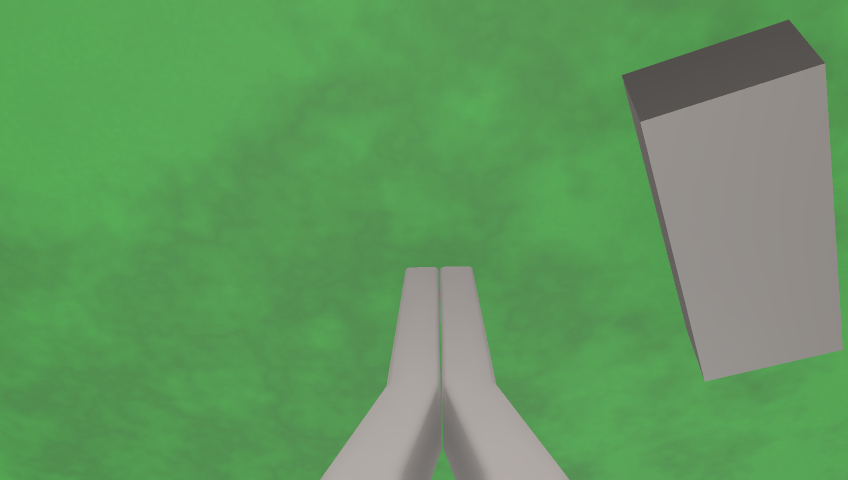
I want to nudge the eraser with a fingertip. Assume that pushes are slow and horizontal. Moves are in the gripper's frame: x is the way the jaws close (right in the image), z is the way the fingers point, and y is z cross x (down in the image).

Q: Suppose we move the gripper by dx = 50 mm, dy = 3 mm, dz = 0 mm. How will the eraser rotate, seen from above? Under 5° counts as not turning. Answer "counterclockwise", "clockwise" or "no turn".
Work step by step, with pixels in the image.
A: The push goes from [439, 303] to [765, 312].
In the image, it goes mostly right.
The center of mass is at [741, 223].
The push's line passes below the center of mass.
Pushing right, below the center of mass, turns it counterclockwise.
Answer: counterclockwise
